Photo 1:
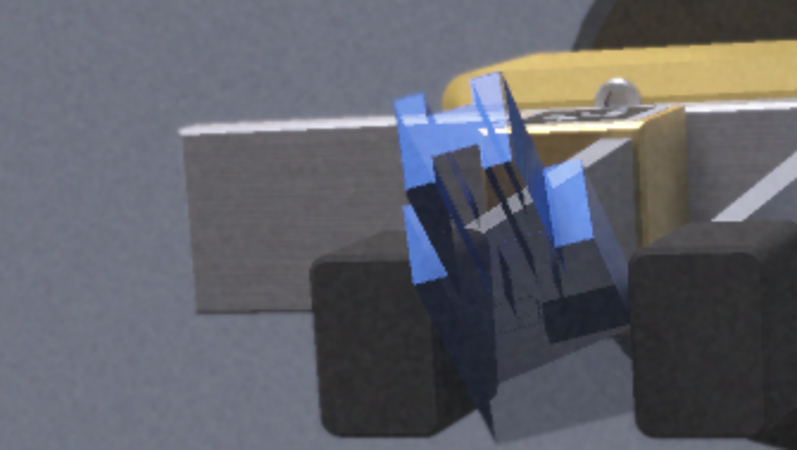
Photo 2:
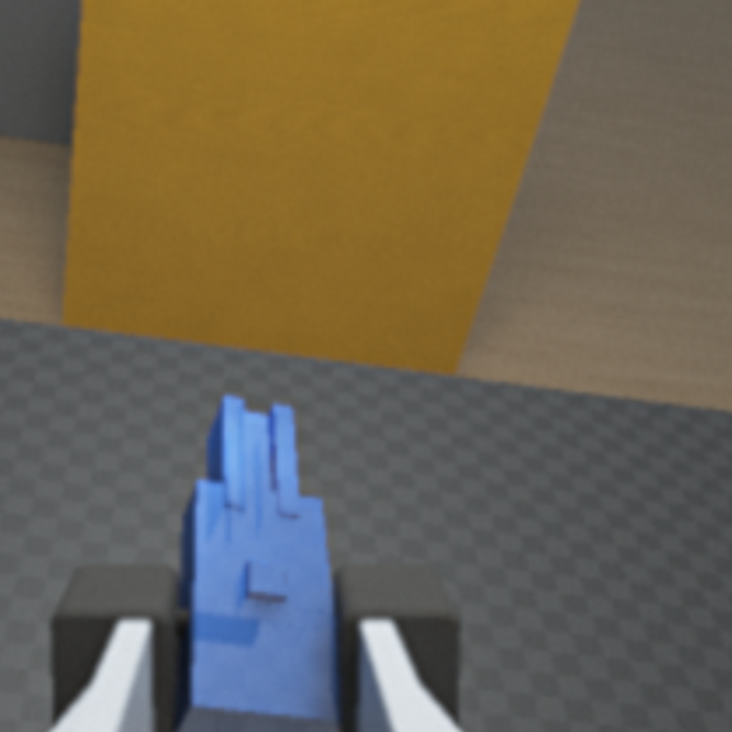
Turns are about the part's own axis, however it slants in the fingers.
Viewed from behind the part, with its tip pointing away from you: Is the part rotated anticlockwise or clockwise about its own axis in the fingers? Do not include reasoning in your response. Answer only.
Clockwise
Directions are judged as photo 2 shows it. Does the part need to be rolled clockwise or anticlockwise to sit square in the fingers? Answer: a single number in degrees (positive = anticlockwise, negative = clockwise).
16.4
